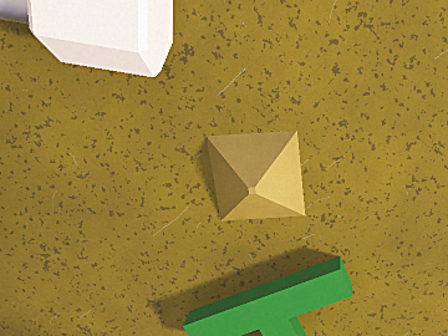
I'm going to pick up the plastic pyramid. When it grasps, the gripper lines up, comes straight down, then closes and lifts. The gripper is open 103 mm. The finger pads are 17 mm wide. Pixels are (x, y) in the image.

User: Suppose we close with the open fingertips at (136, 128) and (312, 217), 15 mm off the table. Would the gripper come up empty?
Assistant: Yes.
